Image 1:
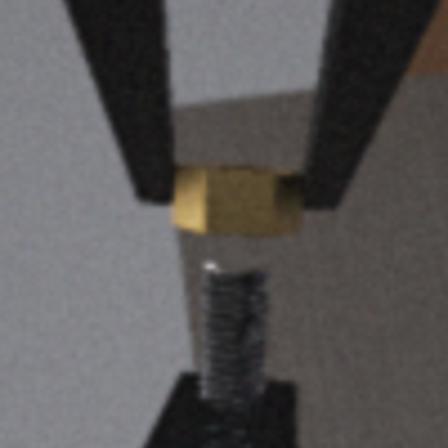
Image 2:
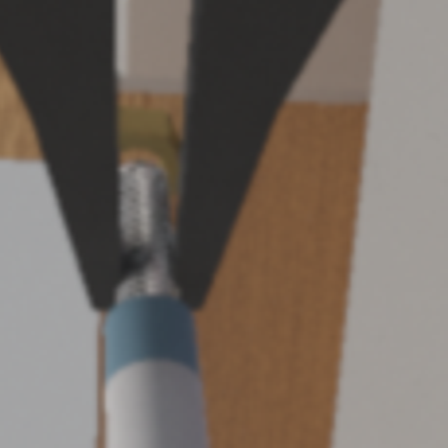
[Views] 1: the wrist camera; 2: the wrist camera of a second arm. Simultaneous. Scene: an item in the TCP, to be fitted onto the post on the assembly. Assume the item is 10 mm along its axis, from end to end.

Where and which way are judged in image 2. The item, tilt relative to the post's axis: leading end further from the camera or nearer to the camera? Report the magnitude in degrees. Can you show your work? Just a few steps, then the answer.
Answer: Leading end at (136, 175)
10 mm back along its center line: (136, 148)
If it were straight, that would be at (135, 147)
The difference has a component of 1.9 px further from the camera
At about 3.97 px/mm, that's 1.9 / 3.97 = 0.5 mm
Its rear end leans asin(0.5 / 10) = 3° that way, so its leading end points nearer to the camera
So: nearer, 3°

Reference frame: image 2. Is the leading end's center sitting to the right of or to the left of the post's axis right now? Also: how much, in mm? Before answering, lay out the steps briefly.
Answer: Leading end at (136, 175), post at (140, 183)
Gap along the axis ≈ 5.3 mm
Pushed straight on, it lands at (137, 191)
Its miss has a component of 2.9 px to the left
Scale that way ≈ 4.78 px/mm
Offset = 2.9 / 4.78 = 0.6 mm
So: left, 0.6 mm
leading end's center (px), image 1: (236, 228)
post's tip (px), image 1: (236, 261)
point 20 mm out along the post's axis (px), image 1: (240, 141)
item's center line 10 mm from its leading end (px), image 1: (240, 169)
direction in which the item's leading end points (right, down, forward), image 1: [-0.07, 0.96, 0.28]
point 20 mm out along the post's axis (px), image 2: (136, 125)
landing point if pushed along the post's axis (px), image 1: (235, 259)
